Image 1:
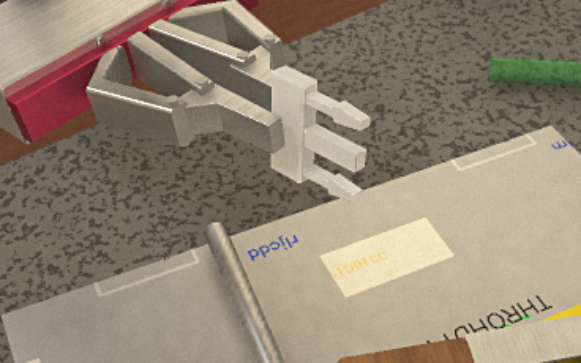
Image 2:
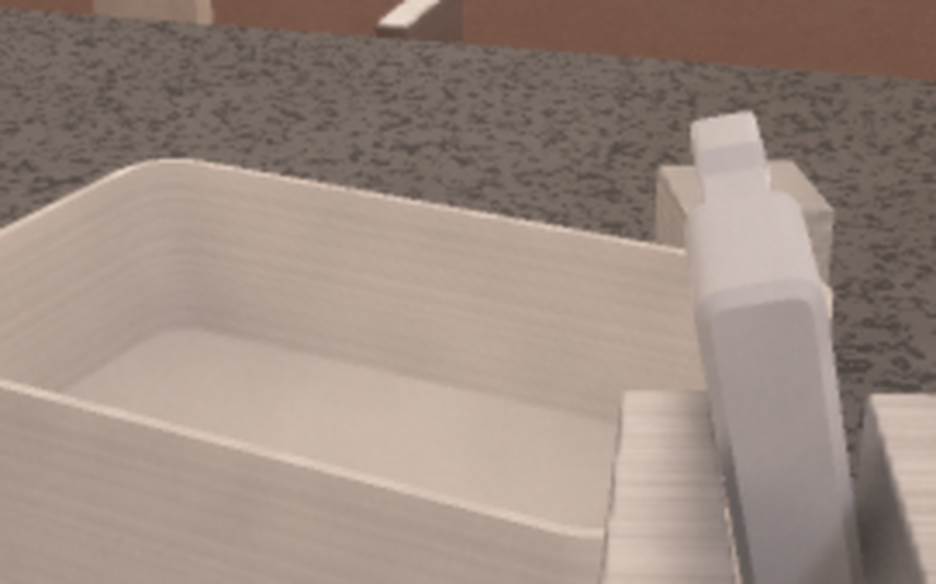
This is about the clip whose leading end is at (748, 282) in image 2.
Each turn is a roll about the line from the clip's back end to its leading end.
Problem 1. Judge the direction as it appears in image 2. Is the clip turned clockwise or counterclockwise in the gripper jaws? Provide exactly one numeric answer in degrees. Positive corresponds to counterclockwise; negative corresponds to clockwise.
+12

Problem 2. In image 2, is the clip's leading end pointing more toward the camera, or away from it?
away

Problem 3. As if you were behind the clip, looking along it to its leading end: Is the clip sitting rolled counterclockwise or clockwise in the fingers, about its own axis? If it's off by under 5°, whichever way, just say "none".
counterclockwise

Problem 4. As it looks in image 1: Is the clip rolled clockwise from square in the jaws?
yes
